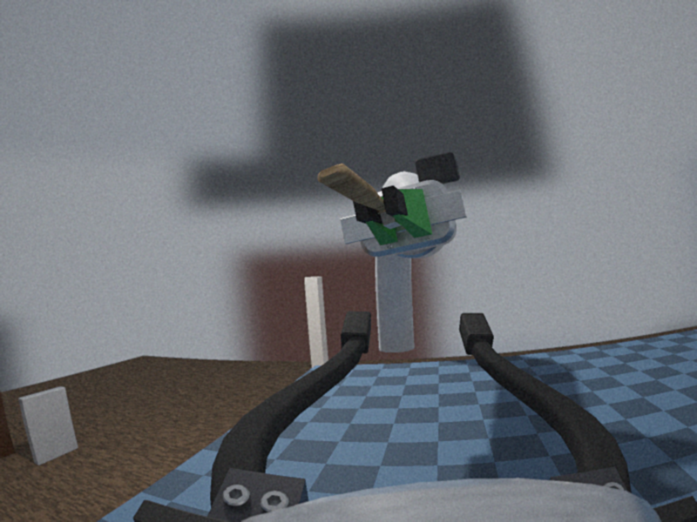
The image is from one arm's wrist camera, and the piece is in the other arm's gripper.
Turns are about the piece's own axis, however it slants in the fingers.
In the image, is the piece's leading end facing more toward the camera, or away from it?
toward
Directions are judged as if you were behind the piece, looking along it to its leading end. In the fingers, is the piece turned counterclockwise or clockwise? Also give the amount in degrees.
clockwise, 5.6°
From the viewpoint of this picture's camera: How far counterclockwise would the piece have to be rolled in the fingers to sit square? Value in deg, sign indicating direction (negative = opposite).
-5.6
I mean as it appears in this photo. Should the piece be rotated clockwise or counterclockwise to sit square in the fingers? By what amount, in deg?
clockwise, 5.6°
